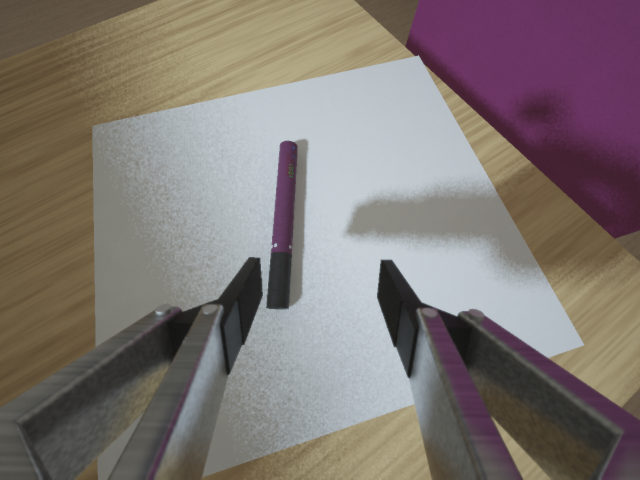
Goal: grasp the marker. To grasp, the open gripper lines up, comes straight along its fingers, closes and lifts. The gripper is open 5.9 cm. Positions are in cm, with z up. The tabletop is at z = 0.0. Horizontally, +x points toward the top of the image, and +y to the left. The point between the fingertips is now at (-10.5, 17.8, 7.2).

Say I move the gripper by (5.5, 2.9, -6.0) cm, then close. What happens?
It's held firmly, and lifts cleanly.

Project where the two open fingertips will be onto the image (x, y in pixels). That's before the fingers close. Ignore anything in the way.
(244, 222) and (320, 224)

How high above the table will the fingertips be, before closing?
1.2 cm
